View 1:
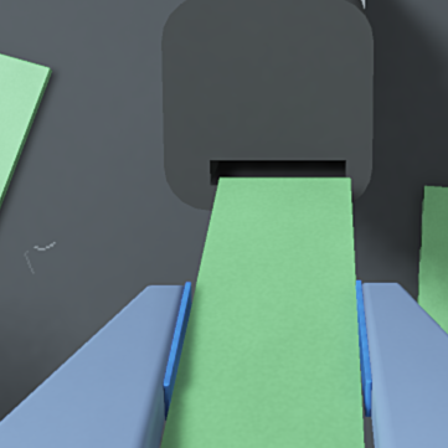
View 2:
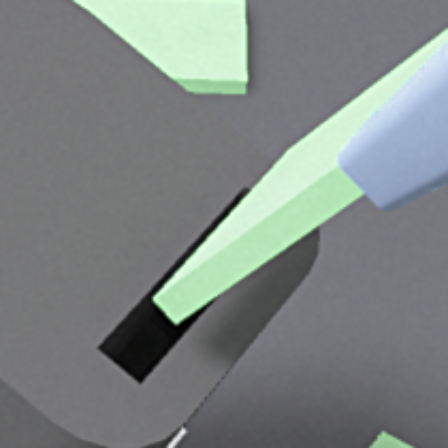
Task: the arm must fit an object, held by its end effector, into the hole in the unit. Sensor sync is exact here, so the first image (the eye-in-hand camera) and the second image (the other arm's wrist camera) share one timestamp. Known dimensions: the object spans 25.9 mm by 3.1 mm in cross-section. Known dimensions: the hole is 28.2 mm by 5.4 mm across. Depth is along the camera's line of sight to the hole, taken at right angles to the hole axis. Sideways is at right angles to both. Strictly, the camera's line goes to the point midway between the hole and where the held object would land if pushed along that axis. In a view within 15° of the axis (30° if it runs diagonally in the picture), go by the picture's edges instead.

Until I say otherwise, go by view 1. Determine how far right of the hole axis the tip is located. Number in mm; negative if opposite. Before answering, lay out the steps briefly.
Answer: Tip at [285, 184], hole at [278, 172]
Gap along the axis ≈ 7.0 mm
Pushed straight in, it lands at [286, 173]
Its miss has a component of 8.3 px right
Scale that way ≈ 4.83 px/mm
Offset = 8.3 / 4.83 = 1.7 mm
Answer: 1.7
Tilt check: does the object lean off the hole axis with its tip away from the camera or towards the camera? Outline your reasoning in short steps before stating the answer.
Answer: If it were straight, the object would be seen about 19° from end-on
It's seen about 30° from end-on
Its back end leans 30 - 19 = 11° away from the camera, so its tip points towards the camera
Answer: towards
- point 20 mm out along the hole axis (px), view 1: [272, 206]
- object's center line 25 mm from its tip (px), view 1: [279, 259]
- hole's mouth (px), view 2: [195, 280]
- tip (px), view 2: [233, 233]
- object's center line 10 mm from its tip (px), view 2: [292, 191]
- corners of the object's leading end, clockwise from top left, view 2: [287, 150], [308, 173], [174, 324], [151, 300]
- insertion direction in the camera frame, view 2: [-0.38, 0.53, 0.76]
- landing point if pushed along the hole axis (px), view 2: [205, 271]
